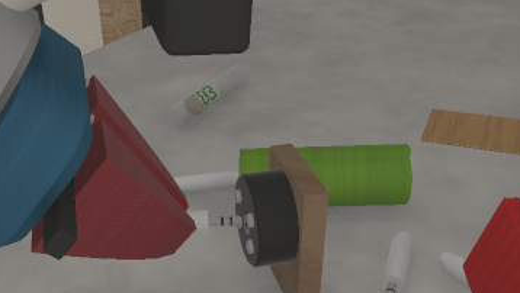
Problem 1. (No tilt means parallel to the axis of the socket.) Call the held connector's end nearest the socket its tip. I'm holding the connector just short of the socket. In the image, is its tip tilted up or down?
Down

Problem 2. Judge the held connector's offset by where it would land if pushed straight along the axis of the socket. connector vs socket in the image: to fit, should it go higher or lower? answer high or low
low

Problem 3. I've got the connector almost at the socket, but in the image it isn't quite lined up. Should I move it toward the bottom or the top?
bottom

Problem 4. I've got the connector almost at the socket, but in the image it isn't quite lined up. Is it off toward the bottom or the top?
top
